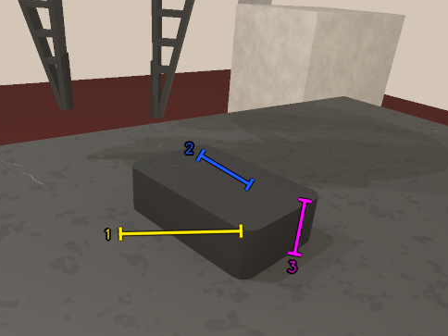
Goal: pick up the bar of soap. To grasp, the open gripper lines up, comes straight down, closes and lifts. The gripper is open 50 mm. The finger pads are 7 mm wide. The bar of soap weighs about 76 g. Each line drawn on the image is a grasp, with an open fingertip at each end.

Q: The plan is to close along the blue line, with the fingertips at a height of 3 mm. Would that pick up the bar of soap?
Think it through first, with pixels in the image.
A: Open fingertips: (200, 155) and (249, 184)
Way in: clear.
Between the pads: nothing. They close 11 mm to the side of it.
Answer: No
